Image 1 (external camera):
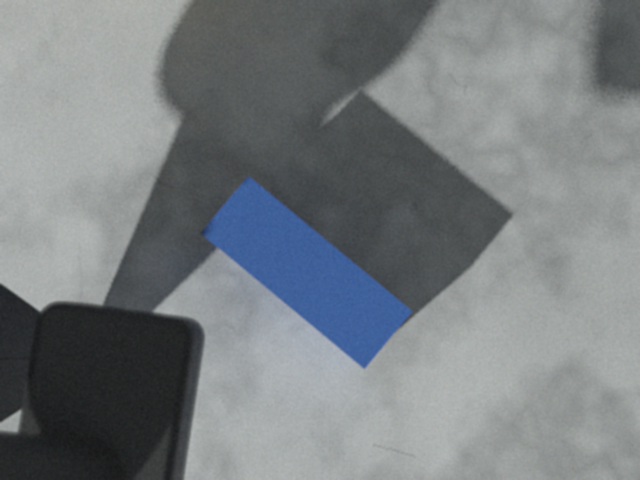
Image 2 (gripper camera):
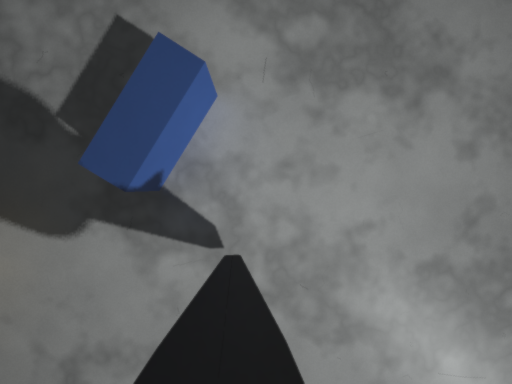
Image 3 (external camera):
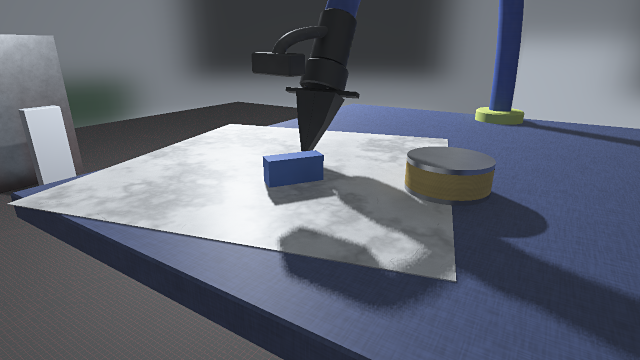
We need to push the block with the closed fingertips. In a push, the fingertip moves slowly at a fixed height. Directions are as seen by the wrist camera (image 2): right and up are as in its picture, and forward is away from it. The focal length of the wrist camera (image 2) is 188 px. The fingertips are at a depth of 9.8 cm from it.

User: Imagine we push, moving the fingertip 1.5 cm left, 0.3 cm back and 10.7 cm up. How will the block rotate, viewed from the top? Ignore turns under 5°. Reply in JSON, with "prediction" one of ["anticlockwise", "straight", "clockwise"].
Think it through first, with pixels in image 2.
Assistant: The push goes from (233, 260) to (202, 50).
In image 2, it goes mostly up.
The center of mass is at (159, 124). Projected to the push's height, it's at (163, 127).
The push's line passes right of the center of mass.
Pushing up, right of the center of mass, turns it counterclockwise.
Answer: {"prediction": "anticlockwise"}
